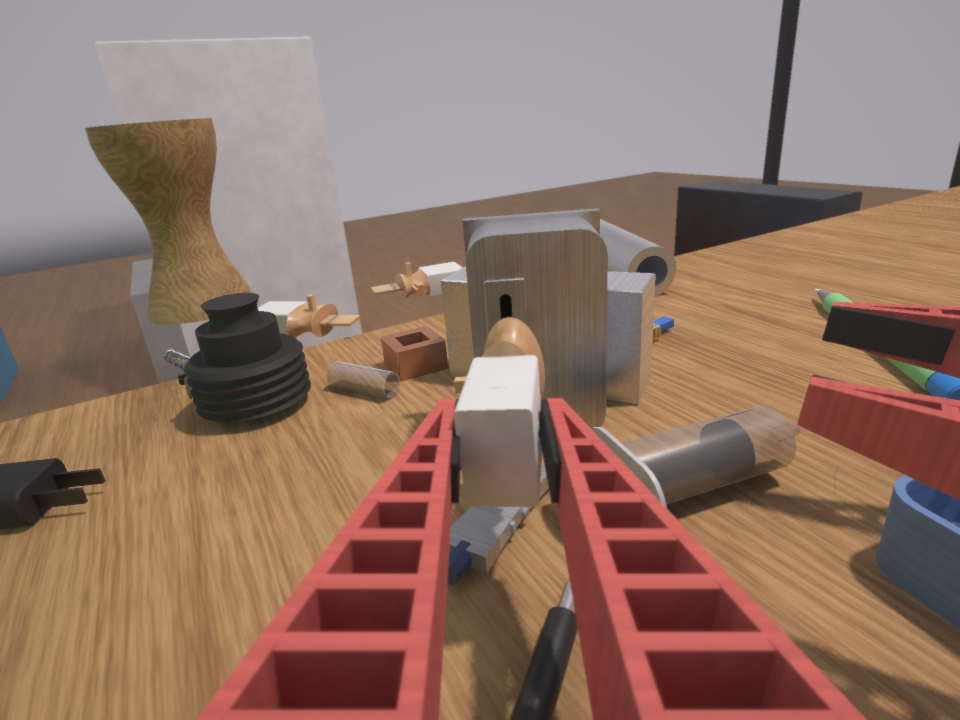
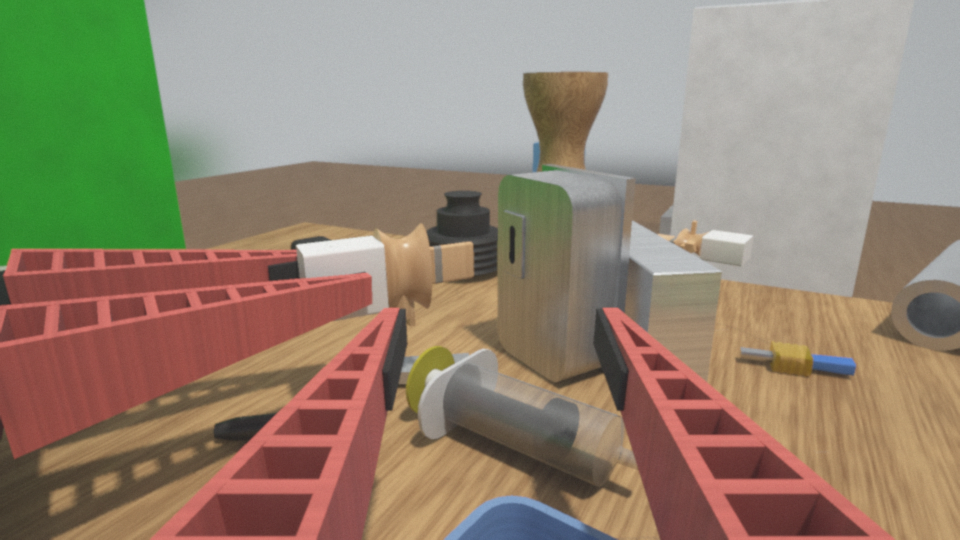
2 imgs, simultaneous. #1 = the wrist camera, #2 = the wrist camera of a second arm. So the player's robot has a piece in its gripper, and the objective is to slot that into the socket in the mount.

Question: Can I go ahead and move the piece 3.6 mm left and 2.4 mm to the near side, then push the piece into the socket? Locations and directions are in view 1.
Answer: No. Tilt the piece's tail end 6.2 degrees right, pivoting on its leading end. Then make that move, and slide it straight in.

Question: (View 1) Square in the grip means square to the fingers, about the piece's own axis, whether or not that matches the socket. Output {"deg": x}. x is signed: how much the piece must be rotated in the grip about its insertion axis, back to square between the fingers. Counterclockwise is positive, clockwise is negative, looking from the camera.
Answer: {"deg": -6.0}

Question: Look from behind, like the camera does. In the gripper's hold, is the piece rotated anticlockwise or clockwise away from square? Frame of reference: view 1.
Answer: It's rotated anticlockwise by 6.0 degrees.
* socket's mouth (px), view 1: [506, 316]
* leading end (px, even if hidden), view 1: [518, 344]
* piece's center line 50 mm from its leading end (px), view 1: [505, 419]
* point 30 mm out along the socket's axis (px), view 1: [508, 347]
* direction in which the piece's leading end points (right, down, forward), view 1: [0.13, -0.41, 0.90]
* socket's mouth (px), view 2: [512, 244]
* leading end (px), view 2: [472, 259]
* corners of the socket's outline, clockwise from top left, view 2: [509, 224], [515, 226], [514, 264], [509, 262]
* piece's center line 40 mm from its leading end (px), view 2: [379, 273]
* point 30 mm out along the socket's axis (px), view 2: [453, 254]
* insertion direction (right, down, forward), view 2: [0.85, -0.16, 0.50]
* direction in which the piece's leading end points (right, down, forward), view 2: [0.90, -0.14, 0.41]
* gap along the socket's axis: 23.0 mm
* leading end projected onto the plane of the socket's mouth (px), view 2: [516, 251]
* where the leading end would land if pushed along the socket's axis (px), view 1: [516, 321]
